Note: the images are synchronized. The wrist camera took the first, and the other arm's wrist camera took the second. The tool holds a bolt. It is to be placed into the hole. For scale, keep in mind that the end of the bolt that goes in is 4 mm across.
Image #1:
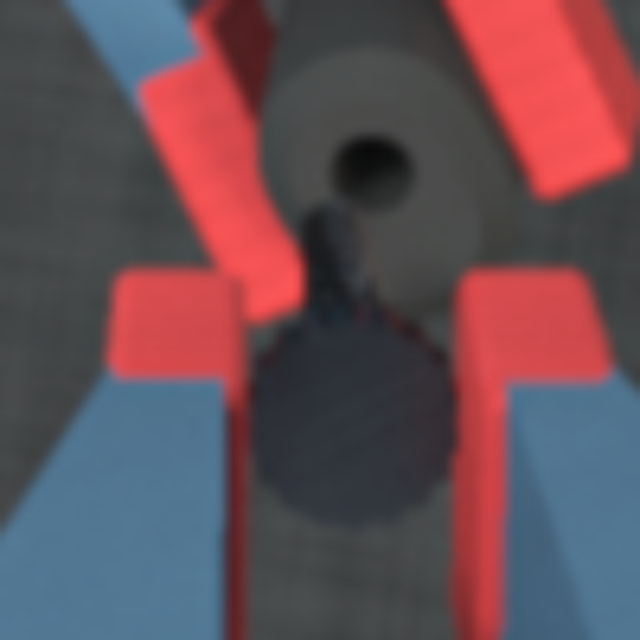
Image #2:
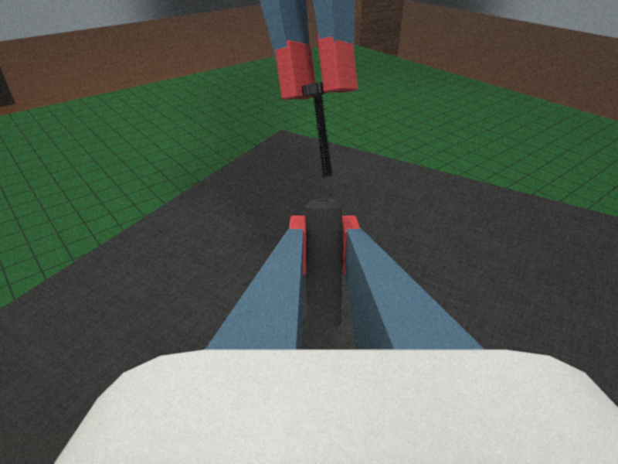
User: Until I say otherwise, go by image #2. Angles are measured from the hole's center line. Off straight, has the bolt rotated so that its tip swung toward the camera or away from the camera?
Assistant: Away from the camera
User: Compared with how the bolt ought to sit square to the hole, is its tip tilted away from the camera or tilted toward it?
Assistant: Away from the camera
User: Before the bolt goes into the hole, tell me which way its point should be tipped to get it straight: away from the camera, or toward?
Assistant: Toward
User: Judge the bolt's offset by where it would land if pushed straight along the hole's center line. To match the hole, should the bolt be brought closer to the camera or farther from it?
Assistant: Farther
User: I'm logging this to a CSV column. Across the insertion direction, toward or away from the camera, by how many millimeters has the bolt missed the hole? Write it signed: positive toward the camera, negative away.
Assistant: 0.6
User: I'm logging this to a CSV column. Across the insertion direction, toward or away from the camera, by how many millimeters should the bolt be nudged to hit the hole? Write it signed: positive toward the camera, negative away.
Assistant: -0.6
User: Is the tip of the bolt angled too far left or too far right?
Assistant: Too far right
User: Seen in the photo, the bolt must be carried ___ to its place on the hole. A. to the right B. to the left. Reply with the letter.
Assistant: B
